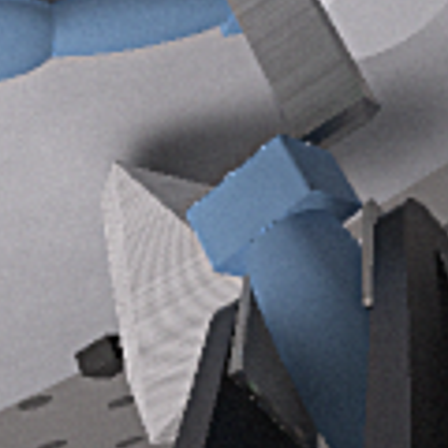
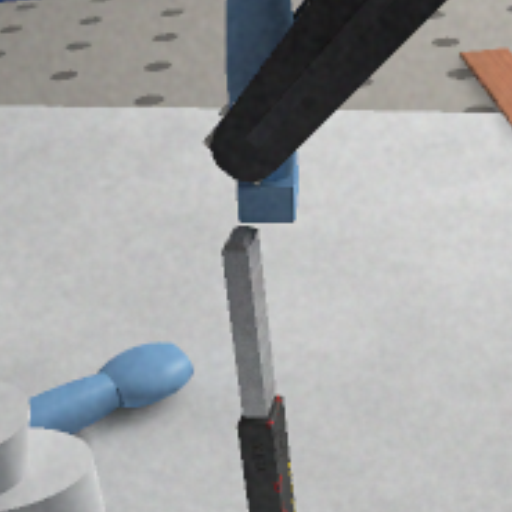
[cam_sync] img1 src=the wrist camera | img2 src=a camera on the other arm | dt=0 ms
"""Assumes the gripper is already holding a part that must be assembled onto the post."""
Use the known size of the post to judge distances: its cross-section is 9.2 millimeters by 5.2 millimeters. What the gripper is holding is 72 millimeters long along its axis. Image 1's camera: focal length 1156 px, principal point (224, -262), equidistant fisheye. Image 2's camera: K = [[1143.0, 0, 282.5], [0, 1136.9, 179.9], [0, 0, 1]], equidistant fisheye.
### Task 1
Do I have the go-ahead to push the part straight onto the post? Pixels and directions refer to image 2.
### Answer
Not yet. Swing the part's back end 2 degrees to the left and 5 degrees further from the camera, pivoting on its leading end. Turn it 7 degrees clockwise, as seen from its back end. Move the part 6.5 mm to the left and 9.2 mm nearer to the camera. Then slide it straight on.
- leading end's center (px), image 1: (258, 182)
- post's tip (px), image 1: (344, 132)
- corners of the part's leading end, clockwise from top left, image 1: (181, 212), (279, 130), (332, 151), (239, 228)
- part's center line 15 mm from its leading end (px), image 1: (317, 288)
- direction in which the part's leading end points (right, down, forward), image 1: [-0.40, -0.54, 0.74]
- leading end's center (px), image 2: (269, 204)
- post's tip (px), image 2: (239, 234)
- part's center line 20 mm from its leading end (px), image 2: (264, 115)
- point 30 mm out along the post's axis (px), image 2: (222, 88)
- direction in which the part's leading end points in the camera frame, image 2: [0.04, 0.87, 0.49]
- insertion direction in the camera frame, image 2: [0.08, 0.90, 0.42]
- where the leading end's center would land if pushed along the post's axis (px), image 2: (270, 209)
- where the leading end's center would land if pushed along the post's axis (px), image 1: (254, 173)
